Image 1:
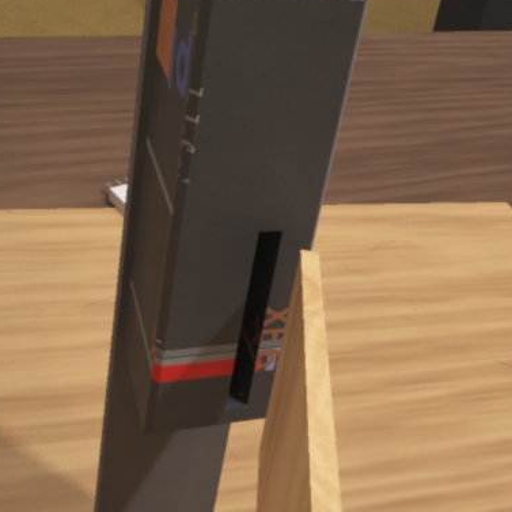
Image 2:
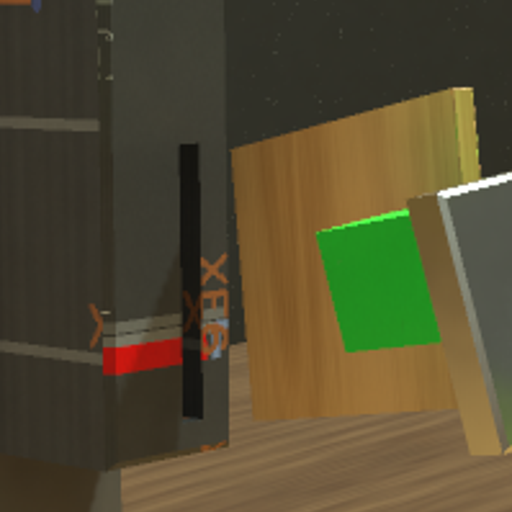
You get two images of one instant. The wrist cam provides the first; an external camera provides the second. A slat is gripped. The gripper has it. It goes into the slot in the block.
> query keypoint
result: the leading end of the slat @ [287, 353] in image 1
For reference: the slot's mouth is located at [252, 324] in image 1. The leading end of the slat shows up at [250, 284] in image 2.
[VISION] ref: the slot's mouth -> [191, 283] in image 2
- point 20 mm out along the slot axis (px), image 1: [288, 411]
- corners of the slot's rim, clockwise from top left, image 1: [258, 231], [282, 230], [247, 406], [225, 409]
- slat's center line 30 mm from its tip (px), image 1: [288, 477]
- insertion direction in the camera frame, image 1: [-0.31, -0.45, 0.84]
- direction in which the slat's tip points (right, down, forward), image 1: [0.00, -0.25, 0.97]
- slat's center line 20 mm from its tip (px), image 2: [317, 273]
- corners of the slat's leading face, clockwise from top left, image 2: [230, 149], [248, 149], [271, 419], [252, 421]
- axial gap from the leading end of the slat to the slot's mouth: 7.8 mm
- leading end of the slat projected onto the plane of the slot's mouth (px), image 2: [210, 280]
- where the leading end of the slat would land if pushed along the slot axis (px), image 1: [274, 322]

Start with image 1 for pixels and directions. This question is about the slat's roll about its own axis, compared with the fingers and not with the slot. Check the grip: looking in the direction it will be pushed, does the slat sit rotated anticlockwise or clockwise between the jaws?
It sits rotated clockwise between the jaws.

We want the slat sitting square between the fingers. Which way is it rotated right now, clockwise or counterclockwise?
Right now it's rotated clockwise, by 11°.

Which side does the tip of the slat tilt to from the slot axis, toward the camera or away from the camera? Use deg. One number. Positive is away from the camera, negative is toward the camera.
19

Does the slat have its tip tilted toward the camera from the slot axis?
no

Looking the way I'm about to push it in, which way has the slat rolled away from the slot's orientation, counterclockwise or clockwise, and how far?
Clockwise, 3°.

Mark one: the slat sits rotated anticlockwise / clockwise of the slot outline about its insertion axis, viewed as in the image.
clockwise

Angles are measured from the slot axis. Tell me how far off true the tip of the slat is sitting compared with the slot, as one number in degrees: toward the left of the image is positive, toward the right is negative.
-13°

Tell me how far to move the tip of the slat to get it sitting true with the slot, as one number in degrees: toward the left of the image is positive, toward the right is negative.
13°

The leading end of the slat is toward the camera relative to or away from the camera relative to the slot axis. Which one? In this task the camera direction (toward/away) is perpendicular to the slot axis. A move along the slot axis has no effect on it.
away

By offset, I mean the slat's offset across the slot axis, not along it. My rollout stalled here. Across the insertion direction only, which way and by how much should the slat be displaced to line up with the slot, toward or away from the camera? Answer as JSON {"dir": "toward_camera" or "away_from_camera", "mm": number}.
{"dir": "toward_camera", "mm": 1.8}

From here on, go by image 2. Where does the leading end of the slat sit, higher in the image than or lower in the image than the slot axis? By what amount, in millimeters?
higher, 0.7 mm

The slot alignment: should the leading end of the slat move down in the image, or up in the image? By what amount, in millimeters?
down, 0.7 mm

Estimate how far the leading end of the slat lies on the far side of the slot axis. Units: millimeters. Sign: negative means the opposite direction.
4.0

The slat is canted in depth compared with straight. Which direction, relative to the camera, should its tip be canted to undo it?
Toward the camera

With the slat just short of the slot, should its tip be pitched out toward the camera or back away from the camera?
Out toward the camera
